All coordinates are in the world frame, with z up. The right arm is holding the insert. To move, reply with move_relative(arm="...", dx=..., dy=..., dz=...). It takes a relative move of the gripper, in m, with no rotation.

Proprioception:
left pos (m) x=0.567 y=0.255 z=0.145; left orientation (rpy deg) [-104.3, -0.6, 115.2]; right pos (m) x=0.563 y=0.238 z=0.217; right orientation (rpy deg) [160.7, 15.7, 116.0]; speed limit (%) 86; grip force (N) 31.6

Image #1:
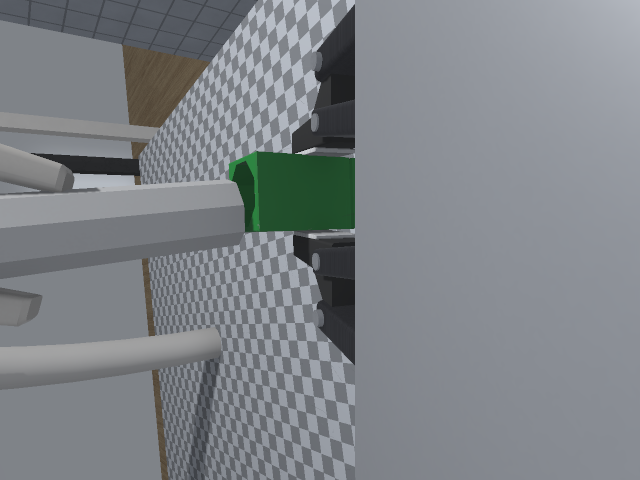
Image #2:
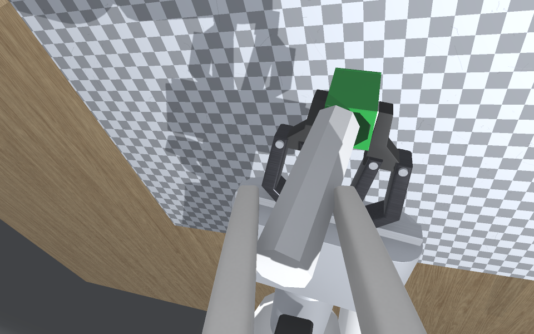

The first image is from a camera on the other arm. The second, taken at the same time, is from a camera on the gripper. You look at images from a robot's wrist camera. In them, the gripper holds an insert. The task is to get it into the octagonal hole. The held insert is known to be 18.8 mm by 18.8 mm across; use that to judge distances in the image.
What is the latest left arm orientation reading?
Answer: [-104.3, -0.6, 115.2]
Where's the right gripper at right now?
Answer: x=0.563 y=0.238 z=0.217
